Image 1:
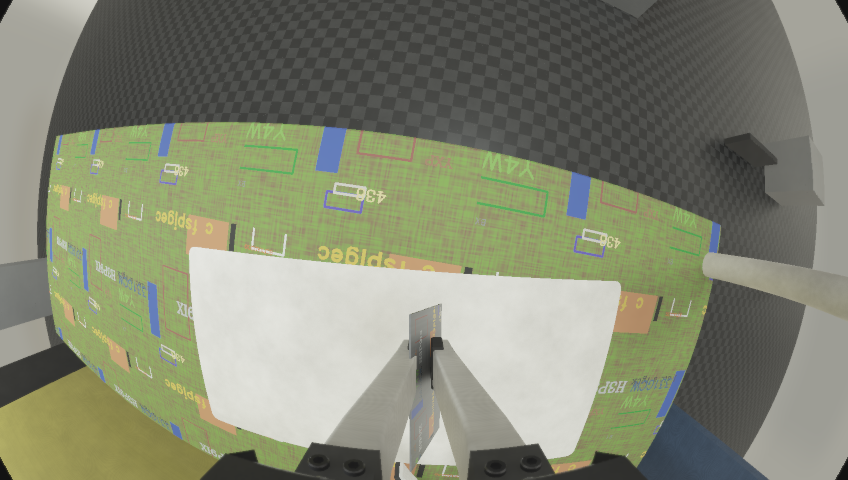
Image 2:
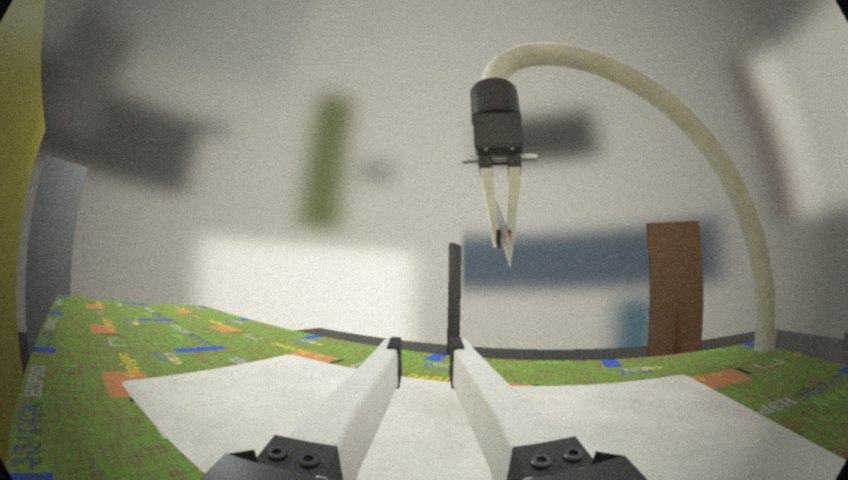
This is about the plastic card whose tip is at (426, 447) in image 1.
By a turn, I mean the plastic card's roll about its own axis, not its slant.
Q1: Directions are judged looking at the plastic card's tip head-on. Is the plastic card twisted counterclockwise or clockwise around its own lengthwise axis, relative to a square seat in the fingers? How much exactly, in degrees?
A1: counterclockwise, 17.6°
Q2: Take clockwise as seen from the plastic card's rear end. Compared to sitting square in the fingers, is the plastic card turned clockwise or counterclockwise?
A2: clockwise
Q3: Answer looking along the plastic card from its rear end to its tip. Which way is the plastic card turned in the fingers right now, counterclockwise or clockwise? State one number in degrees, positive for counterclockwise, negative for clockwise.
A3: -17.6
